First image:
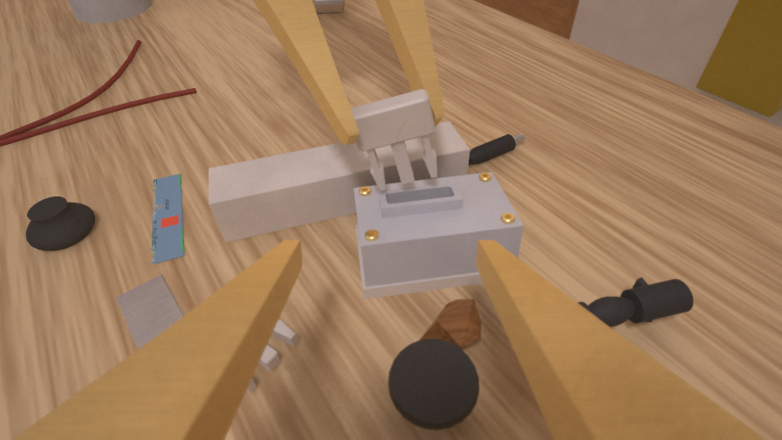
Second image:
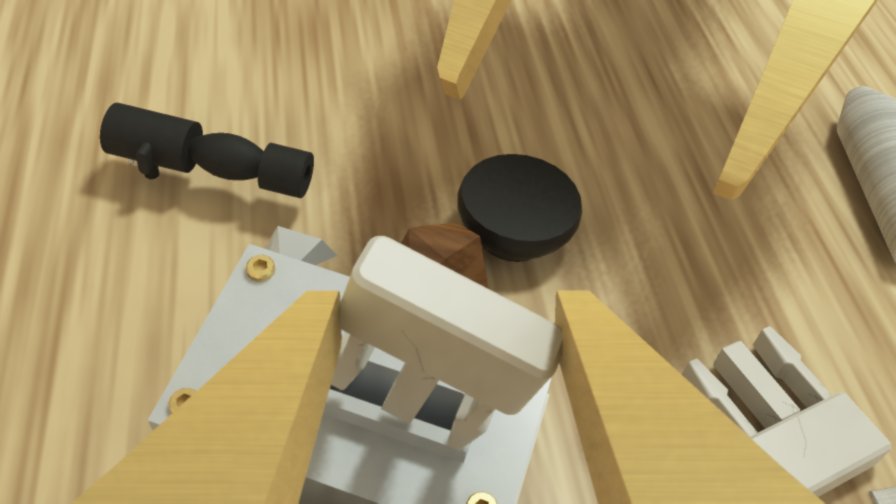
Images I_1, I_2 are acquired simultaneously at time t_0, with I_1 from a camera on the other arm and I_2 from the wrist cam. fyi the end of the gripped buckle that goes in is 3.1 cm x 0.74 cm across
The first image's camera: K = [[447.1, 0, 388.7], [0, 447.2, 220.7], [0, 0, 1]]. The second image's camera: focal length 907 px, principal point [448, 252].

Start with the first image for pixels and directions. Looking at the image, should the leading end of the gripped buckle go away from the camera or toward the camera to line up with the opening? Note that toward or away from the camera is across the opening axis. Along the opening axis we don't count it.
toward
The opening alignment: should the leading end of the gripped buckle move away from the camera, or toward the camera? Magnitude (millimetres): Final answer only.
toward, 4 mm
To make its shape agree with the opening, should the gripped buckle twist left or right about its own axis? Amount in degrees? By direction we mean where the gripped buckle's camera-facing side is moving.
right, 4°
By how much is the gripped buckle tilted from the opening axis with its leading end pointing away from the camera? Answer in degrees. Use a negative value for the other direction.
3
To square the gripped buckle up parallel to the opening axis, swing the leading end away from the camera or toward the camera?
toward
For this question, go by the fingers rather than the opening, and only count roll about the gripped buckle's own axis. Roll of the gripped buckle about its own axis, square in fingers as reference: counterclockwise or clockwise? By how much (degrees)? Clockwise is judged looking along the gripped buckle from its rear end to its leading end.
clockwise, 23°
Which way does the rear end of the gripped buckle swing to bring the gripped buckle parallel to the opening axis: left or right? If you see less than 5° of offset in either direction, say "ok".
right
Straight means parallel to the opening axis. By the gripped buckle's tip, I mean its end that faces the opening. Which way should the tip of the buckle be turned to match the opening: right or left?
Left
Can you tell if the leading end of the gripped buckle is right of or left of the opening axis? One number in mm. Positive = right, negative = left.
-6
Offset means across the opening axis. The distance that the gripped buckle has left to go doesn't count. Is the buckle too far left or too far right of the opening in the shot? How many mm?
Left, 6 mm
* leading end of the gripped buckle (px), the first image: [407, 179]
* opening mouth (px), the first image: [419, 194]
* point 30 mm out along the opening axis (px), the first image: [419, 138]
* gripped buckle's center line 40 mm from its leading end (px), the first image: [386, 104]
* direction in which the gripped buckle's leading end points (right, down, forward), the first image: [0.24, 0.73, 0.64]
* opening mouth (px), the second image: [386, 387]
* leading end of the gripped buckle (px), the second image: [402, 401]
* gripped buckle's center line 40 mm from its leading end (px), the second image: [461, 304]
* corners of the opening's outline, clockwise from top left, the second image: [320, 344], [469, 395], [456, 432], [303, 380]
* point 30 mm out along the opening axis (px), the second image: [390, 311]
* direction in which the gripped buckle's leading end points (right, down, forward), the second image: [-0.27, 0.51, 0.82]
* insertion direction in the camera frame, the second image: [-0.07, 0.56, 0.82]
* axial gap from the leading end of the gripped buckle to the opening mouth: 7 mm
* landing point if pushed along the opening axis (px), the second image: [401, 415]
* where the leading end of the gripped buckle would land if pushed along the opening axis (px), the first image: [408, 190]
